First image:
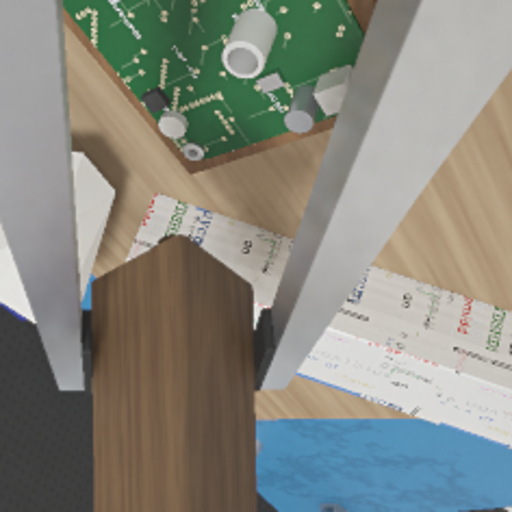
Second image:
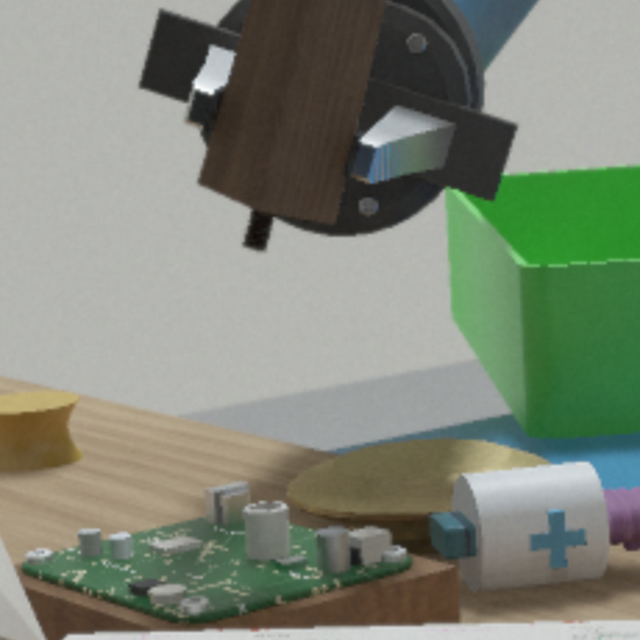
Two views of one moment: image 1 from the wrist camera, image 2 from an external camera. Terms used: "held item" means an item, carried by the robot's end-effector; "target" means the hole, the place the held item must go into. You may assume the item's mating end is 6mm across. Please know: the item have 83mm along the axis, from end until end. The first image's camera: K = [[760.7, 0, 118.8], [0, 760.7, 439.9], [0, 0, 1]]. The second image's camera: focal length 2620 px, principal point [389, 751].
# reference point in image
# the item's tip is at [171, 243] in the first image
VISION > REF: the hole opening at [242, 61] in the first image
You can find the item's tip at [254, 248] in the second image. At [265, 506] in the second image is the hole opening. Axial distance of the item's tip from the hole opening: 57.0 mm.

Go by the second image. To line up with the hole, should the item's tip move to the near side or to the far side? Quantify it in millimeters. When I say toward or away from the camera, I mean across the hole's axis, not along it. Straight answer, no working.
Near side, 5.4 mm
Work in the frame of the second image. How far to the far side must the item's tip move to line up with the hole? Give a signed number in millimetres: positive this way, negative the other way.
-5.4
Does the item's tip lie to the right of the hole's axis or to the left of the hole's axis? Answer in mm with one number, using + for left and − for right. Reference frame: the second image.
-1.9
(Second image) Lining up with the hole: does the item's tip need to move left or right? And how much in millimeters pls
Left, 1.9 mm
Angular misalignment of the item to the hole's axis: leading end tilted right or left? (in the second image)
Left
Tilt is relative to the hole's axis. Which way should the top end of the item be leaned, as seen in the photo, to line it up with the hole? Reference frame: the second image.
Left
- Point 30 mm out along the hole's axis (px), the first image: [203, 159]
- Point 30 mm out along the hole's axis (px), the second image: [255, 375]
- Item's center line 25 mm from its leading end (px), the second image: [283, 137]
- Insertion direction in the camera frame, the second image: [0.06, 0.95, 0.32]
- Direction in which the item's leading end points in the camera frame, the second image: [-0.27, 0.91, 0.30]
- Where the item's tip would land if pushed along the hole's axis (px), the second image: [273, 500]
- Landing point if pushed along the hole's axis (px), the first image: [251, 42]
